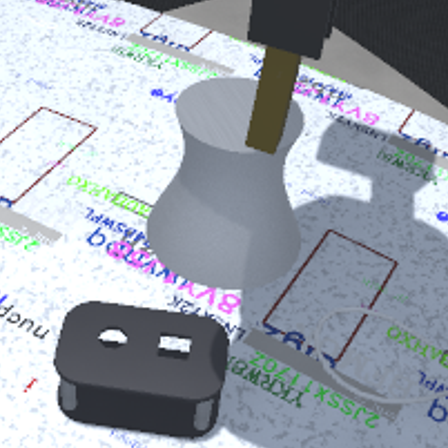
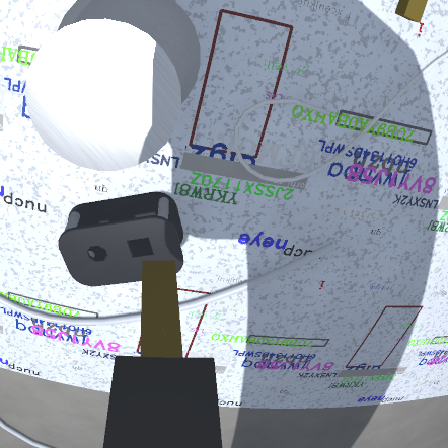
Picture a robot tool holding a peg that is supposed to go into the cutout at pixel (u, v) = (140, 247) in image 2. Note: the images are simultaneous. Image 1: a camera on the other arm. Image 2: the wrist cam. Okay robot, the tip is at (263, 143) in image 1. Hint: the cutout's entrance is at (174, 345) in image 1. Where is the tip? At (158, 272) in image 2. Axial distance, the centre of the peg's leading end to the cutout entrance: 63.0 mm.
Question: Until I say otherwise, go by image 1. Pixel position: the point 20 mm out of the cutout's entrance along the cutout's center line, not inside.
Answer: (178, 307)

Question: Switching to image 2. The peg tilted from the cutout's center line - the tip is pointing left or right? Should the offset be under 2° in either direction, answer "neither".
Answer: left

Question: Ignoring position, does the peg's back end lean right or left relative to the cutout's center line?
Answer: right

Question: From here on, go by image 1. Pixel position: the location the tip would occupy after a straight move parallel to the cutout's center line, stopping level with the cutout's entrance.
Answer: (240, 278)

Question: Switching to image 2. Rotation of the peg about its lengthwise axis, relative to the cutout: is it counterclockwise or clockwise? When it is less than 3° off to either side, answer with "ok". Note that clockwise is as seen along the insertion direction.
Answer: clockwise

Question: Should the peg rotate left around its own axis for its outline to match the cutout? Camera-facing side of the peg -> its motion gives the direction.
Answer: yes

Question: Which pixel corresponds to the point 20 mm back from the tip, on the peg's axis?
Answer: (160, 319)

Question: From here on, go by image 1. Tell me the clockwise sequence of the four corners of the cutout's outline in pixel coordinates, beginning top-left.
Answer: (161, 332), (191, 336), (187, 359), (157, 355)

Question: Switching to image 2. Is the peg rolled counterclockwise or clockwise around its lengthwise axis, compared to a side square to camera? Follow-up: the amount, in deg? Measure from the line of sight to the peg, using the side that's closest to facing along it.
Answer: 2° clockwise

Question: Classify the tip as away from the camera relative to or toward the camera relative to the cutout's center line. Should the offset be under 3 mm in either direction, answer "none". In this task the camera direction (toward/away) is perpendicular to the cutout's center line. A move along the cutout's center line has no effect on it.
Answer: toward

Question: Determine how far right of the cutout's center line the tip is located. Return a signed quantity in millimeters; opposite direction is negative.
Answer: 8

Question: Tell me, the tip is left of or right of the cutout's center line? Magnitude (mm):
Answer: 8 mm right

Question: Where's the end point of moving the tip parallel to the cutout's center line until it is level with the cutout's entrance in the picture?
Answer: (165, 175)

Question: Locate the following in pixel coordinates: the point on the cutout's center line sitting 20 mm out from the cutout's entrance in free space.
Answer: (136, 275)

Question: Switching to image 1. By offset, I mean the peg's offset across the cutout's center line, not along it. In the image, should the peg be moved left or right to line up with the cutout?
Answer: Left

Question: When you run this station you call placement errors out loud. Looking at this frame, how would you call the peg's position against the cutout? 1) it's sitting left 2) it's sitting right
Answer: 2
